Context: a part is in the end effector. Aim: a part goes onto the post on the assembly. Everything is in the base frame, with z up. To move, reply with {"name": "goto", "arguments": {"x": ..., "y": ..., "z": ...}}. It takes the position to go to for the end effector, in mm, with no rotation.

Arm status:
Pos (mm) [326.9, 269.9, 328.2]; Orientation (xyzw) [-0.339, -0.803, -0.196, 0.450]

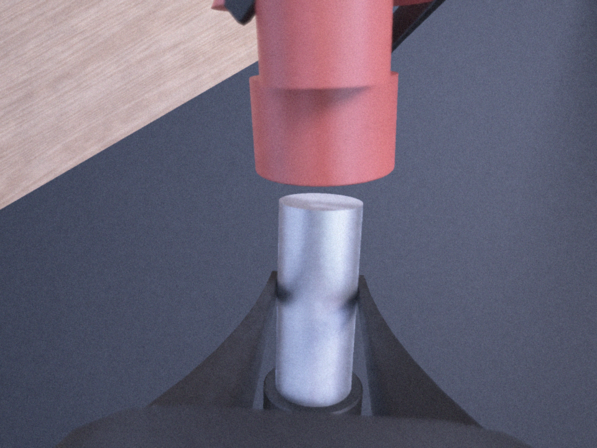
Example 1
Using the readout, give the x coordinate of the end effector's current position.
326.9 mm
